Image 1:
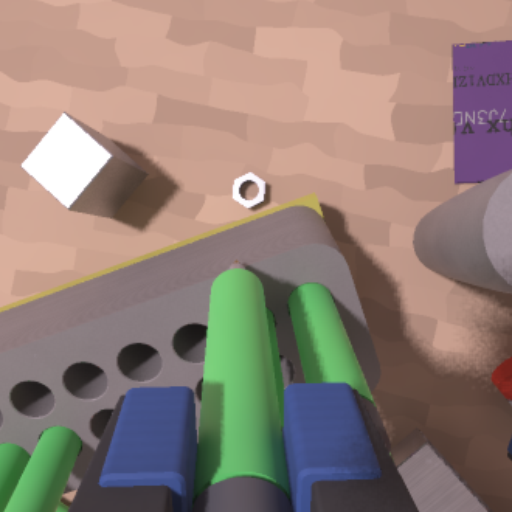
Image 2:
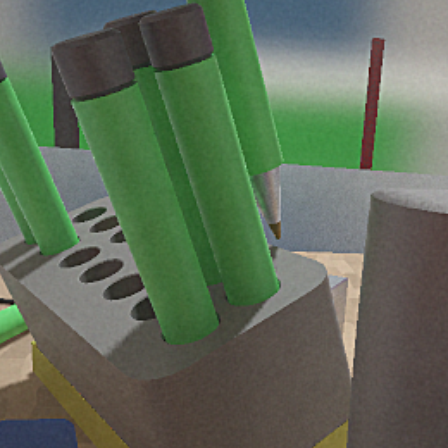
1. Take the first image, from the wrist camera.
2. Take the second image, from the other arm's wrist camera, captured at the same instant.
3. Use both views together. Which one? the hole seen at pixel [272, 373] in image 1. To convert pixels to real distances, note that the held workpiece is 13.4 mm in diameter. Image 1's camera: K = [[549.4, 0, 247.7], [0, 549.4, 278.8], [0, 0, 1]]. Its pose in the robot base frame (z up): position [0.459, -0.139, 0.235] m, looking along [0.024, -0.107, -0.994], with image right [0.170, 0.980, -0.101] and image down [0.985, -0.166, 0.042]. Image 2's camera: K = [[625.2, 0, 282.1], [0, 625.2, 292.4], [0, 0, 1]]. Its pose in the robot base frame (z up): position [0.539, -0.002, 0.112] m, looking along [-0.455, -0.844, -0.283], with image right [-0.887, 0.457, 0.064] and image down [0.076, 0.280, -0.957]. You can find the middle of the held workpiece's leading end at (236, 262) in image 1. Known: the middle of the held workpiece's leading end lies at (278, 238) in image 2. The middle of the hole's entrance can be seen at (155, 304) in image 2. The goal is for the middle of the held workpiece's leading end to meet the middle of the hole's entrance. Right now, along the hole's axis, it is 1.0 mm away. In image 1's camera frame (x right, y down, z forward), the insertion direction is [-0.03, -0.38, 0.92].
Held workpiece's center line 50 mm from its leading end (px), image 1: (238, 348)
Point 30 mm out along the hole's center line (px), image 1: (280, 434)
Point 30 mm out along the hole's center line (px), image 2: (114, 199)
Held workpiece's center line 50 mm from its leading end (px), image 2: (231, 59)
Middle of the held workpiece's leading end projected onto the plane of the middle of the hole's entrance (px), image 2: (279, 241)
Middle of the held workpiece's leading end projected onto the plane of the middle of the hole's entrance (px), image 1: (236, 261)

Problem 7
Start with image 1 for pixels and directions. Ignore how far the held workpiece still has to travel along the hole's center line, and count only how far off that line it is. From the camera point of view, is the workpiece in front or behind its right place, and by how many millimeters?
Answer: In front, 39.5 mm

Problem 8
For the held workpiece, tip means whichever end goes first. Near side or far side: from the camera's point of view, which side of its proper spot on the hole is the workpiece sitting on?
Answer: Near side

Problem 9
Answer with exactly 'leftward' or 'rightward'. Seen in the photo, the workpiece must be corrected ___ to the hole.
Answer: rightward
